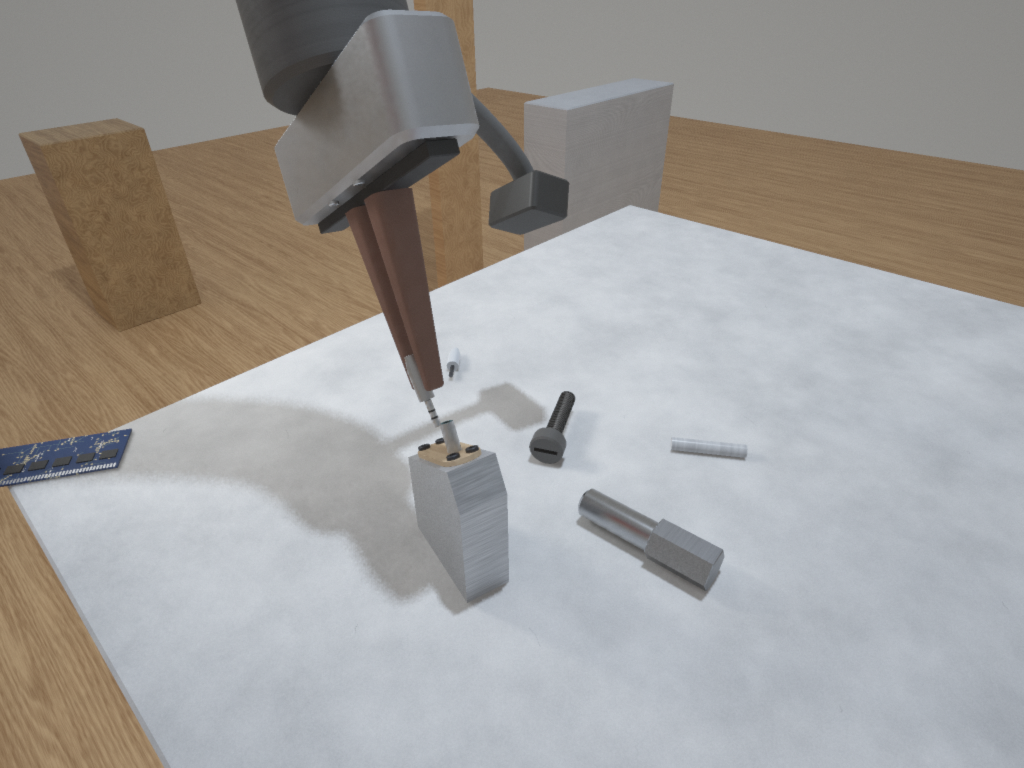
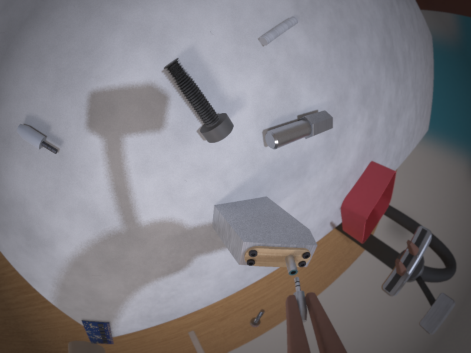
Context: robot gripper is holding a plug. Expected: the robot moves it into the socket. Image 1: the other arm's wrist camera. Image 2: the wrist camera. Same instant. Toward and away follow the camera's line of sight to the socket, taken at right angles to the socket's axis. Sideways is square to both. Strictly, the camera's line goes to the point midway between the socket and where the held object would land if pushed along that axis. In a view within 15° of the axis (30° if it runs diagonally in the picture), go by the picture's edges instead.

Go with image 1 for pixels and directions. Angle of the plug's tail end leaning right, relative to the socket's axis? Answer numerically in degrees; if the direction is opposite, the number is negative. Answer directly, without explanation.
-5

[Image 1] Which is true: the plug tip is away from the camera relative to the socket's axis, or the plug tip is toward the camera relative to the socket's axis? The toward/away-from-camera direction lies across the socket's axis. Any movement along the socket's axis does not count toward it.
Toward

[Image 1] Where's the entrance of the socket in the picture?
[446, 422]

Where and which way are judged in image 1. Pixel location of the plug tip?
[438, 426]

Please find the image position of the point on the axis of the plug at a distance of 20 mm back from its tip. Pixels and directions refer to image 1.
[422, 387]

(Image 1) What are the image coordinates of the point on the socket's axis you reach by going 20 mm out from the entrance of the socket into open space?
[434, 383]

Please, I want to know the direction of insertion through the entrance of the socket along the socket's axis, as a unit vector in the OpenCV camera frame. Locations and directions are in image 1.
[0.27, 0.95, 0.15]

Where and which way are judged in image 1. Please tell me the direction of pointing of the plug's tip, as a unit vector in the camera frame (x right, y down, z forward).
[0.35, 0.93, 0.12]

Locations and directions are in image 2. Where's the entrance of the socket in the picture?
[293, 272]

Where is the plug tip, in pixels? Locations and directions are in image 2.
[296, 277]

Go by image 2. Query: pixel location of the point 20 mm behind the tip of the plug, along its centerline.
[299, 300]

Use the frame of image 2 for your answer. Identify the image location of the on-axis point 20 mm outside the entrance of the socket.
[299, 294]

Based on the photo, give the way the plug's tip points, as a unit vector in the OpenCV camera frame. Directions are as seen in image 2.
[0.09, -0.43, 0.90]

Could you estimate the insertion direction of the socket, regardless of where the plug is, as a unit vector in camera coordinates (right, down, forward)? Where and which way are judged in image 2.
[0.02, -0.38, 0.93]

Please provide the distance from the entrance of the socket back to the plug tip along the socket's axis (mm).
0

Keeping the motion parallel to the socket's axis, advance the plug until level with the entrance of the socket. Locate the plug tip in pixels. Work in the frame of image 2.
[296, 277]

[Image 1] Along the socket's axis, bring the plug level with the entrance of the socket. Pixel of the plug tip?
[438, 427]
